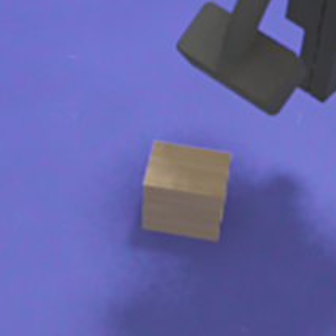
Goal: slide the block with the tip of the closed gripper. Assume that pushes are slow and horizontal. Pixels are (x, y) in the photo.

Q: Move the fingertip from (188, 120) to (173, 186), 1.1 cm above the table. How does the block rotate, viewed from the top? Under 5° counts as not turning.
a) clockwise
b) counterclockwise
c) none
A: b
